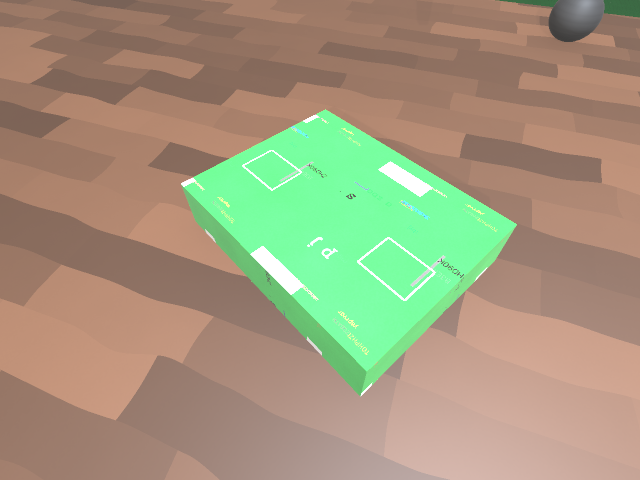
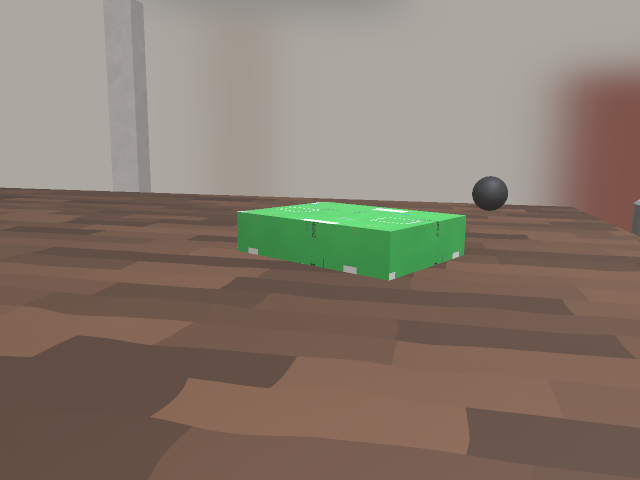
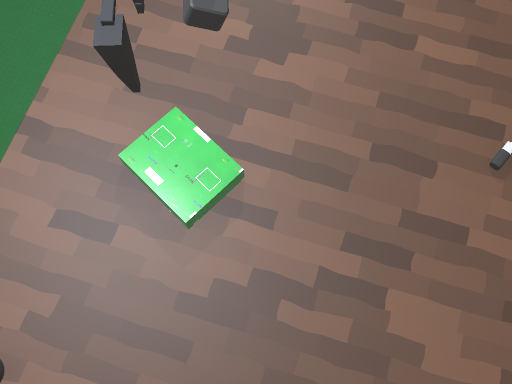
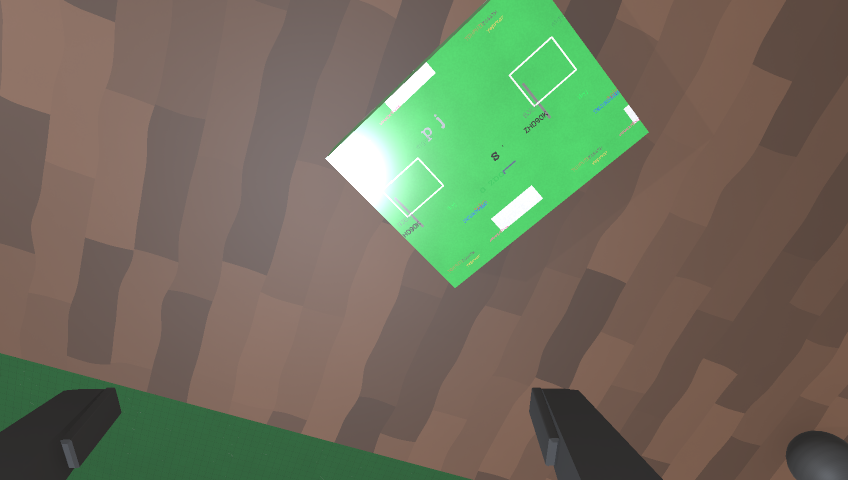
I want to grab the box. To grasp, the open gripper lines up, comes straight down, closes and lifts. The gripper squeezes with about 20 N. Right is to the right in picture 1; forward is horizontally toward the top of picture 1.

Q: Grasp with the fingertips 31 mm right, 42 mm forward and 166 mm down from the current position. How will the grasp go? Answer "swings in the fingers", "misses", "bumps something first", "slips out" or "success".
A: slips out
